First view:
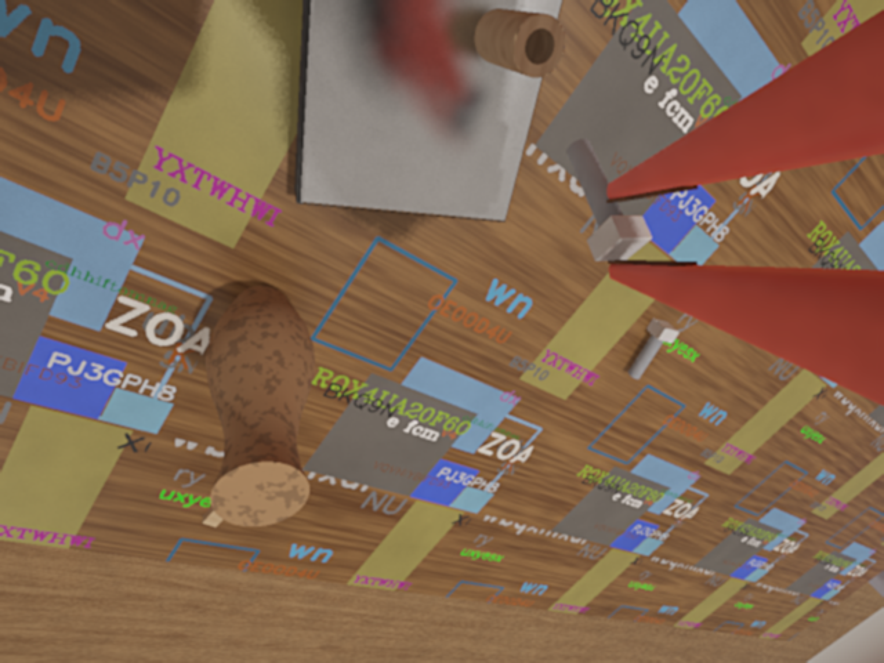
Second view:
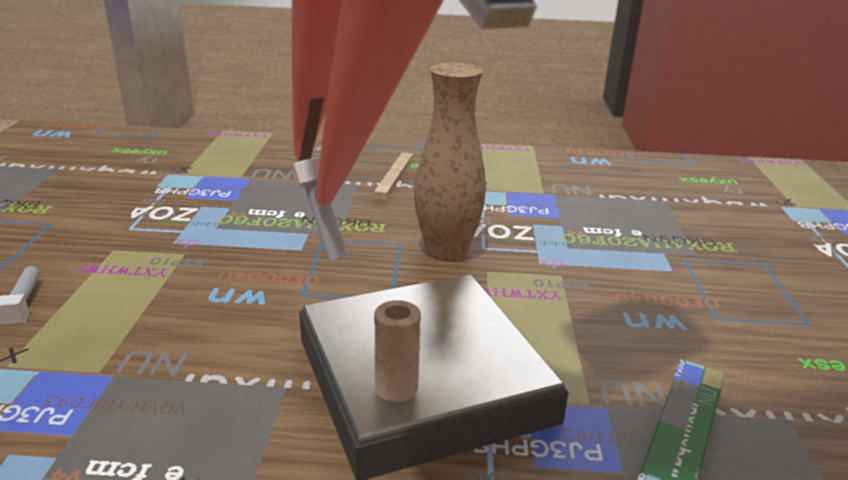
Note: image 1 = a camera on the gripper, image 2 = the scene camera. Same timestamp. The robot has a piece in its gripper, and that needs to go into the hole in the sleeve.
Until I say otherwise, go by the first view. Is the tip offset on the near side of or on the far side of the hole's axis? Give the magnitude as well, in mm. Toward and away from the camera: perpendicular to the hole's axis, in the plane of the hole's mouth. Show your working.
The first view: tip at (578, 147), hole at (539, 46)
The second view: tip at (337, 258), hole at (397, 312)
Let g be the gap along the axis, d the offset away from the first view's camera, and s the offset downward in the first view
s ≈ 21.5 mm
In the first view it looks 19.2 mm out along the axis: 0.44 g + 0.89 d - 0.13 s = 19.2
In the second view it looks 19.9 mm out along the axis: 0.82 g - 0.12 d + 0.56 s = 19.9
Solving: g = 12.3 mm, d = 18.6 mm
Answer: Far side, 18.6 mm

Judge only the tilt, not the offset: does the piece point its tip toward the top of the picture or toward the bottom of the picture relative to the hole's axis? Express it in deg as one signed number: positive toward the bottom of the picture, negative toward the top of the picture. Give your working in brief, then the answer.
Tip at (578, 147)
30 mm back along its center line: (614, 228)
If it were straight, that would be at (633, 176)
The difference has a component of 59.3 px toward the bottom of the picture
At about 3.83 px/mm, that's 59.3 / 3.83 = 15.5 mm
Its back end leans asin(15.5 / 30) = 31° that way, so its tip points toward the top of the picture
Answer: -31

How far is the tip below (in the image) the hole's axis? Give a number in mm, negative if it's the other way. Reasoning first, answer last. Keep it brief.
Tip at (578, 147), hole at (539, 46)
Gap along the axis ≈ 12.2 mm
Pushed straight in, it lands at (560, 137)
Its miss has a component of 77.1 px toward the bottom of the picture
Scale that way ≈ 3.59 px/mm
Offset = 77.1 / 3.59 = 21.5 mm
Answer: 21.5

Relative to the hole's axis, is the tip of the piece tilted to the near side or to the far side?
Near side
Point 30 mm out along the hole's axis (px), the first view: (591, 58)
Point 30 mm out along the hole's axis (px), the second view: (398, 239)
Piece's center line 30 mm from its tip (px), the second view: (313, 181)
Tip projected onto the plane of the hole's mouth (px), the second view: (338, 285)
